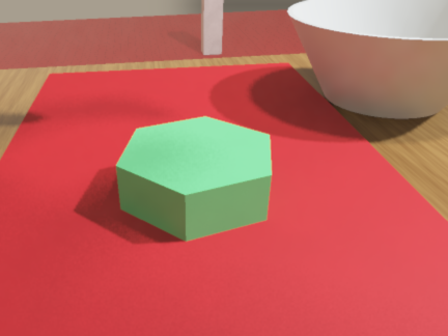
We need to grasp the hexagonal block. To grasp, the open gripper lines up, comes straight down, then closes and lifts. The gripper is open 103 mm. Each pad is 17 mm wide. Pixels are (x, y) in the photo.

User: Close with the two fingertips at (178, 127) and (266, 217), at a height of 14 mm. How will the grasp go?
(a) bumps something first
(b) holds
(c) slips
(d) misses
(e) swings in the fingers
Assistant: b
